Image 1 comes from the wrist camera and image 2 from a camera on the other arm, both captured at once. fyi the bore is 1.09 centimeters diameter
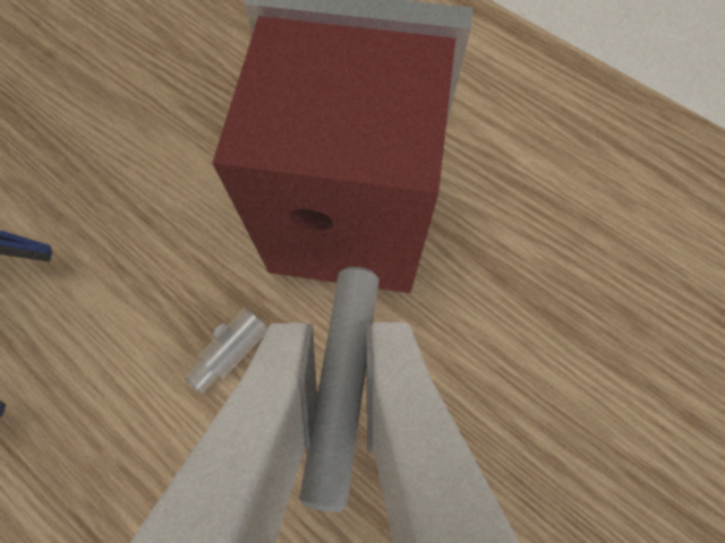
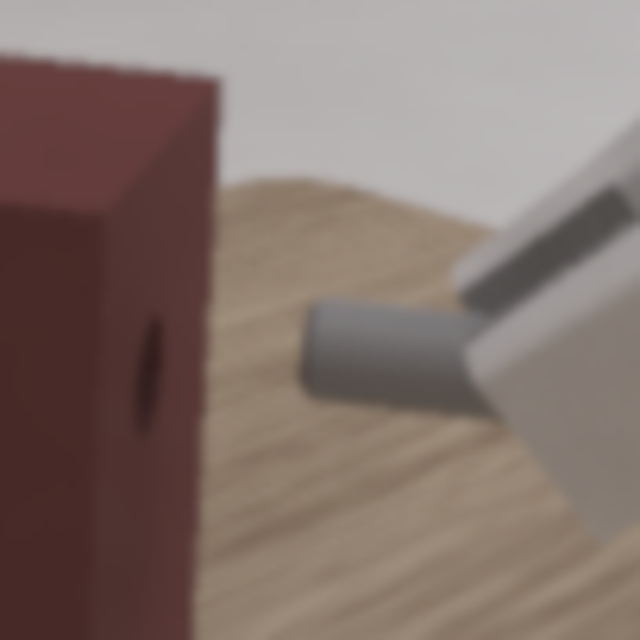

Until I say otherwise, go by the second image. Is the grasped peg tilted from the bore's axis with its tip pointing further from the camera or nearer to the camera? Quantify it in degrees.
0 degrees
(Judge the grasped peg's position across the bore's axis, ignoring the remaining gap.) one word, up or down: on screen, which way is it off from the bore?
up
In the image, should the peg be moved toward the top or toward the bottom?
Bottom
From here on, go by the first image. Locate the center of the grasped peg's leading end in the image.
[359, 273]
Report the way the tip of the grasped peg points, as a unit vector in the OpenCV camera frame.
[0.14, -0.92, 0.36]
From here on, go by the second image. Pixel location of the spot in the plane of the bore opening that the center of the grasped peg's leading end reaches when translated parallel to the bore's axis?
[181, 332]
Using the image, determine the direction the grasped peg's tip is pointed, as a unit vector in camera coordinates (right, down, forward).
[-0.99, -0.12, 0.11]
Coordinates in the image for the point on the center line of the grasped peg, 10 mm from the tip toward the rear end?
[414, 360]
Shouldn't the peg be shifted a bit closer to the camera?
Yes
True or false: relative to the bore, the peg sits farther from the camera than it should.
True
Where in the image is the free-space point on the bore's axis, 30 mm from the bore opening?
[495, 421]
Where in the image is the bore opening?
[149, 378]
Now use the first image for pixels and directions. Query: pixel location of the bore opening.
[311, 220]
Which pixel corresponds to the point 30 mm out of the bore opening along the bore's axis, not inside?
[285, 341]
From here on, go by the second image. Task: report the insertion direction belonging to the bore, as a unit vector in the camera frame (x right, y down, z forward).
[-0.99, -0.12, 0.12]
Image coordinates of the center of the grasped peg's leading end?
[305, 347]
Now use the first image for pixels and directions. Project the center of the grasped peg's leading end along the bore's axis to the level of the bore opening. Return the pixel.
[366, 228]
